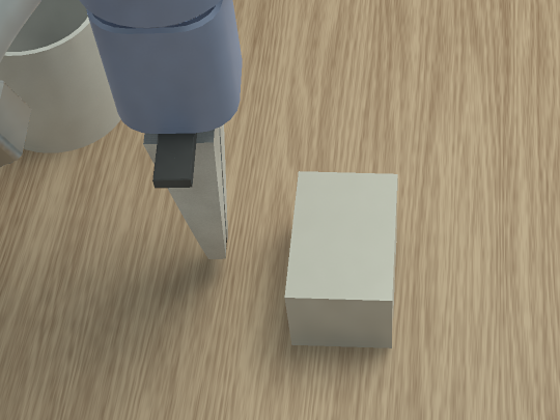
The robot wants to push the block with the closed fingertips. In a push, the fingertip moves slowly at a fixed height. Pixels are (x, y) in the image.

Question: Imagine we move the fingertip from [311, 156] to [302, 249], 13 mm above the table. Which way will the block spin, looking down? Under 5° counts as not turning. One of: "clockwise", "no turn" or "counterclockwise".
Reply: counterclockwise
